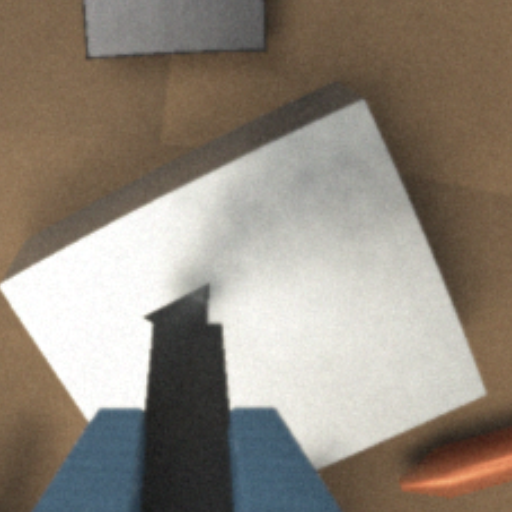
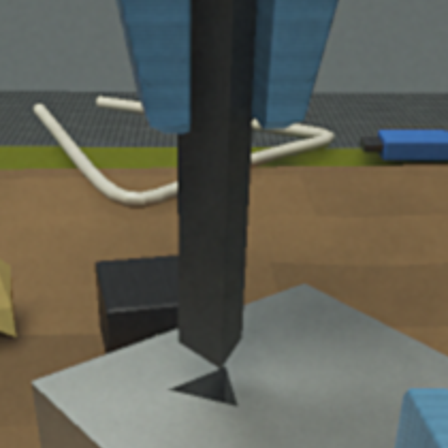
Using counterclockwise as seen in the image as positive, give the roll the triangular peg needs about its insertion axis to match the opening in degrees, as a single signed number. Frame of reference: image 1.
28
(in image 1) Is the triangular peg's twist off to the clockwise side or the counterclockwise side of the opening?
clockwise
